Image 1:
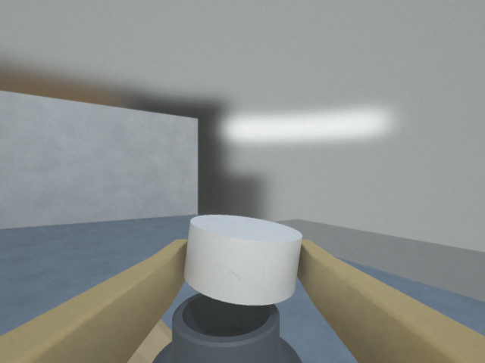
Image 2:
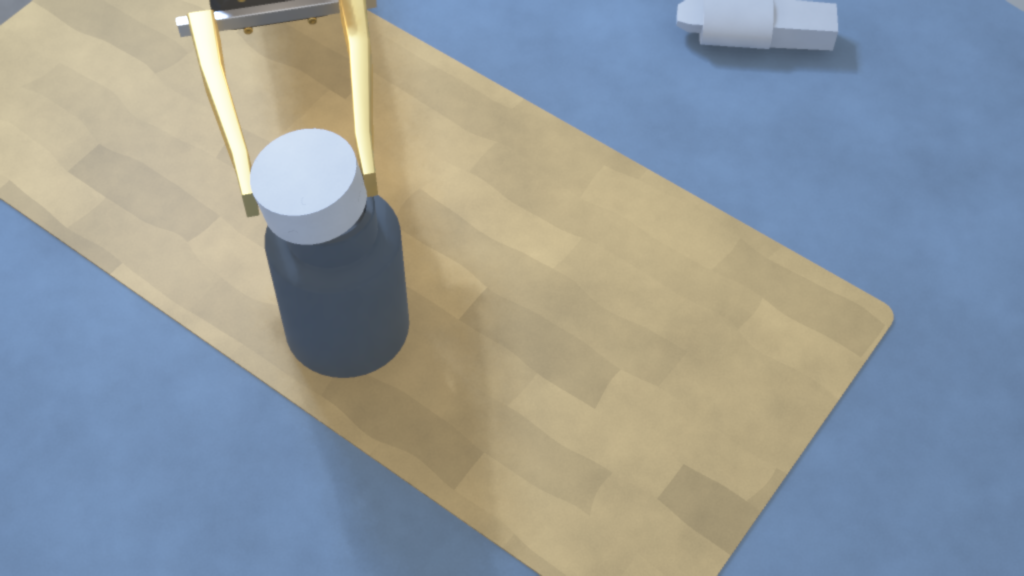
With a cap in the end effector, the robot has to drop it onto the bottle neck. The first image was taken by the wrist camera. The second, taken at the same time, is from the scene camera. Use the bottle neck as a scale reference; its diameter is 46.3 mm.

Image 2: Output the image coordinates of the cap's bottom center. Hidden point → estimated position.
(315, 201)
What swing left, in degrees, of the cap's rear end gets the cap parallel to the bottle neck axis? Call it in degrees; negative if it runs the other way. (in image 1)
8
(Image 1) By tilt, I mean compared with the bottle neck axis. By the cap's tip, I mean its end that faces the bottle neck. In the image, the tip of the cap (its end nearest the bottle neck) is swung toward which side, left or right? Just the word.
left
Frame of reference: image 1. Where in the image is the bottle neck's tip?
(226, 310)
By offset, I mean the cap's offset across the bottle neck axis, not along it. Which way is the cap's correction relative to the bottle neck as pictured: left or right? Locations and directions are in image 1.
Left
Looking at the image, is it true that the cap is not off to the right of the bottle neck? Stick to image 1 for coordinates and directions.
No
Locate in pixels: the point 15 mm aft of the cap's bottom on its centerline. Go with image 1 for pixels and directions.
(243, 244)
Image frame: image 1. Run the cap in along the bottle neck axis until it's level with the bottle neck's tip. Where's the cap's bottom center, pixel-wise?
(239, 304)
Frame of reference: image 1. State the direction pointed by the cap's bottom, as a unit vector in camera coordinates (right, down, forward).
[-0.13, 0.99, 0.02]
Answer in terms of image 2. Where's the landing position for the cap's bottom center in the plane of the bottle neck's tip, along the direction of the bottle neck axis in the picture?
(317, 216)
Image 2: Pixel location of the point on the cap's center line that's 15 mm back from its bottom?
(307, 182)
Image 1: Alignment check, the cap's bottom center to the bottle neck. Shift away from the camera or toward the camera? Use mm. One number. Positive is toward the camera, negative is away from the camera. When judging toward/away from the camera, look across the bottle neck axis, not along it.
5.0
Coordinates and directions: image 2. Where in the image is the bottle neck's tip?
(327, 206)
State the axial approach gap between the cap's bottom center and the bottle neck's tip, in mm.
12.7
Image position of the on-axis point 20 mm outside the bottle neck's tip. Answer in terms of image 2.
(323, 181)
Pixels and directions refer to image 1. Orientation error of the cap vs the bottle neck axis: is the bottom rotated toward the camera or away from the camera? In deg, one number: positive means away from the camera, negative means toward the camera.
1
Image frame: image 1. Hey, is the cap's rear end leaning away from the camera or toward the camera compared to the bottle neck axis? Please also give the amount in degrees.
1 deg toward
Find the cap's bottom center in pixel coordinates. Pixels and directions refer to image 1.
(239, 276)
